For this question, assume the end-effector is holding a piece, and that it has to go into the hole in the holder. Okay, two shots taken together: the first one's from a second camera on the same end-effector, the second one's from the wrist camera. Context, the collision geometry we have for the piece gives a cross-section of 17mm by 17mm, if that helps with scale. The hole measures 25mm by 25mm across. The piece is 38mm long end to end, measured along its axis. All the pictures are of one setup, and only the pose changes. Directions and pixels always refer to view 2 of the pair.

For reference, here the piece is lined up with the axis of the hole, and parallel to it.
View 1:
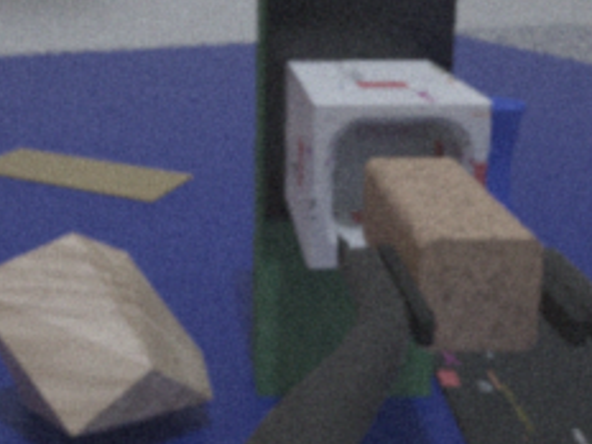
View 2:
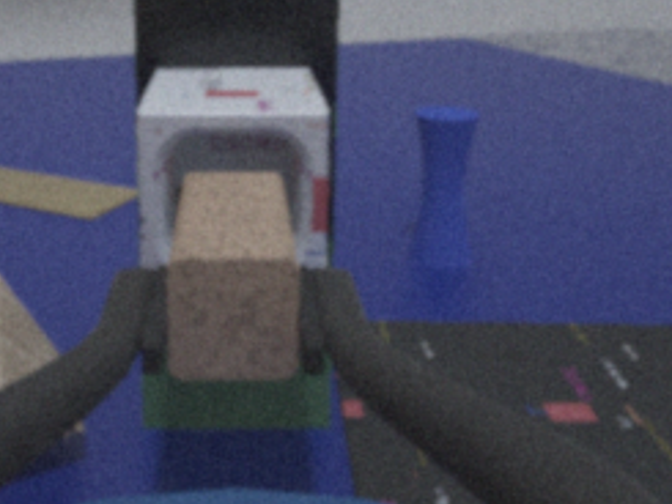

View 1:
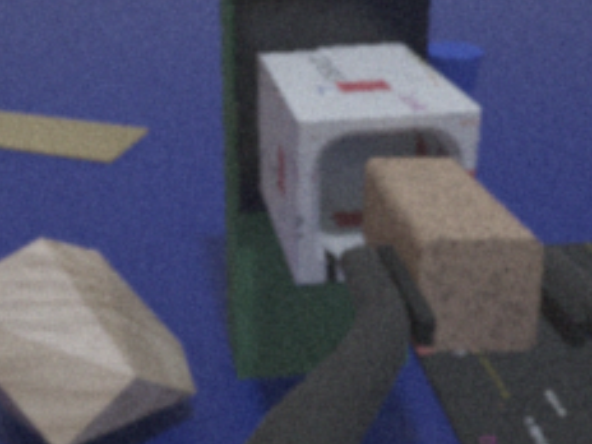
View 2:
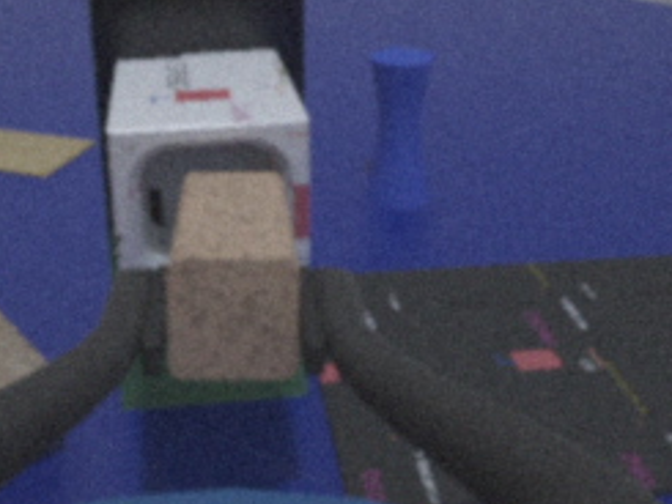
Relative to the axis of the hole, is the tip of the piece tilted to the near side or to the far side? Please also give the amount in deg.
7.0 degrees to the far side
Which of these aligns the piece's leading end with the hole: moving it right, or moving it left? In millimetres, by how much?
3.4 mm left
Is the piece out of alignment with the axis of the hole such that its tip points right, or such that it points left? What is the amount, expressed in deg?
3.9 degrees right
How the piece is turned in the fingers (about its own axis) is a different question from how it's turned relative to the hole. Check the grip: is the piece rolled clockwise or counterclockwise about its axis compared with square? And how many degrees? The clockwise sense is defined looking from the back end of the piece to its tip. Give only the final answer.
0.0 degrees
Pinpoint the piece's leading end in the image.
[233, 219]
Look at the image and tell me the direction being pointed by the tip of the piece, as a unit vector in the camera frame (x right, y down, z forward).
[0.00, -0.19, 0.98]

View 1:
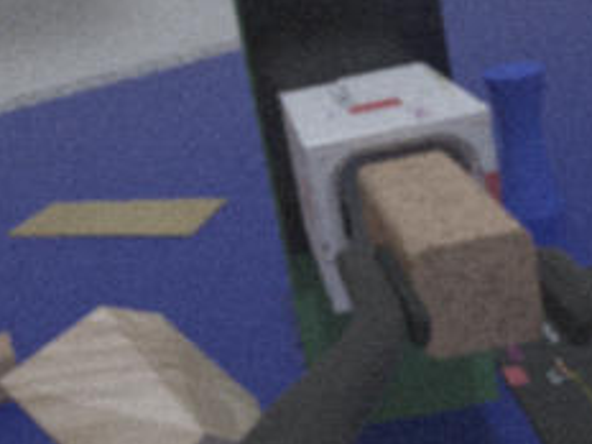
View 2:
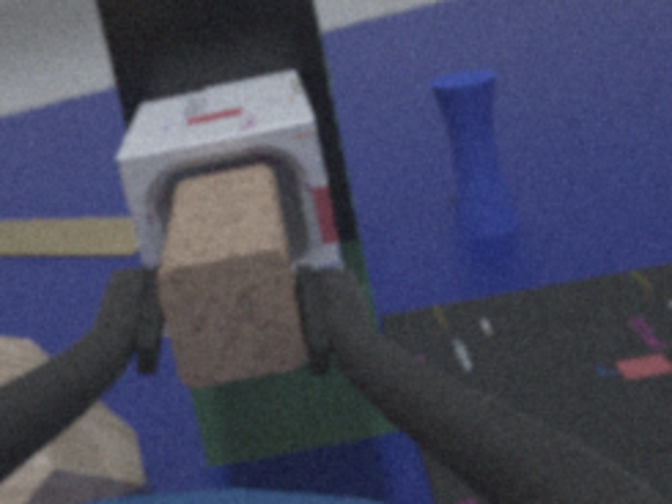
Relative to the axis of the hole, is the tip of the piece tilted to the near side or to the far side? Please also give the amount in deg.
0.0 degrees
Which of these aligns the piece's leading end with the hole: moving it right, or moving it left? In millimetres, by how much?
0.5 mm right
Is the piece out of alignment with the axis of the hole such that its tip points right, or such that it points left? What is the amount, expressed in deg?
0.0 degrees
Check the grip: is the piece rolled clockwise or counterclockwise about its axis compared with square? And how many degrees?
11.9 degrees counterclockwise
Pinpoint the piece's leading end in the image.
[232, 219]
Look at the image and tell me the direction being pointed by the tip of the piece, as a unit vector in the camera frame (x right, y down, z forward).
[0.00, -0.19, 0.98]

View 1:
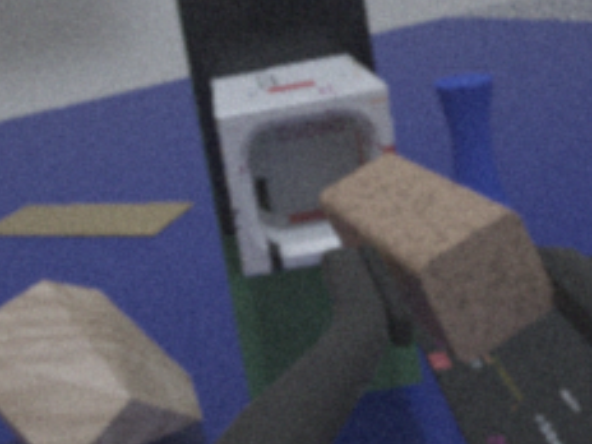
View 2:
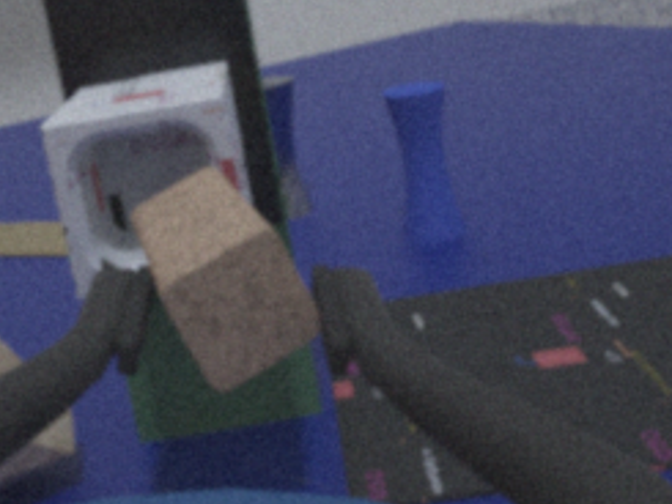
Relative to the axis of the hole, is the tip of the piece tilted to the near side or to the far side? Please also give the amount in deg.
5.0 degrees to the far side
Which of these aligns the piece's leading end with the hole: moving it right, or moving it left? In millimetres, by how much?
9.2 mm left
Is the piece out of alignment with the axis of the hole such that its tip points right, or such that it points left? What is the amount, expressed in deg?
11.8 degrees left
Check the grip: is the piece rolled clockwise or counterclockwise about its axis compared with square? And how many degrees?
28.0 degrees counterclockwise
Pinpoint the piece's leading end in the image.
[194, 228]
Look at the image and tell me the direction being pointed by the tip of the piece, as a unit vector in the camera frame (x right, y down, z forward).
[-0.21, -0.12, 0.97]

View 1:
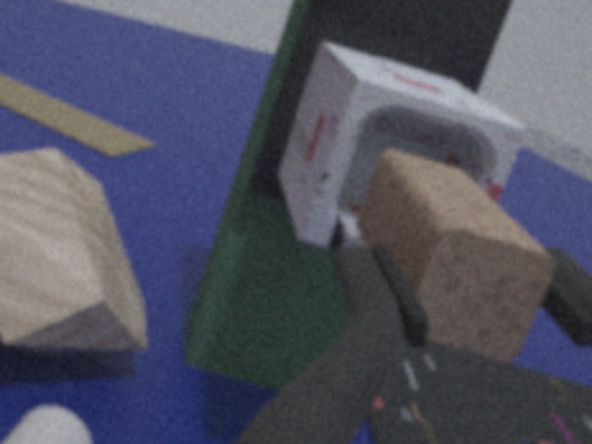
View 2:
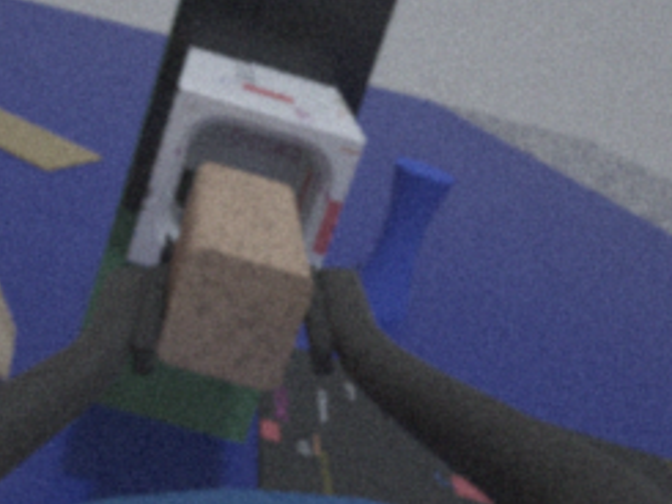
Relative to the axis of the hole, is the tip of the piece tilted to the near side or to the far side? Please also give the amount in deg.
0.0 degrees
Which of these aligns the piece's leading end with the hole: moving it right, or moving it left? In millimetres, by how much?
1.8 mm right
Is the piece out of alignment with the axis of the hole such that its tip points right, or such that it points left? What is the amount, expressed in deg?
0.1 degrees right
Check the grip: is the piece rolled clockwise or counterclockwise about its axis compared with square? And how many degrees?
17.1 degrees clockwise
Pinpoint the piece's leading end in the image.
[234, 219]
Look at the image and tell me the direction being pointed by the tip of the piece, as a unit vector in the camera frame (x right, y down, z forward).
[0.00, -0.19, 0.98]
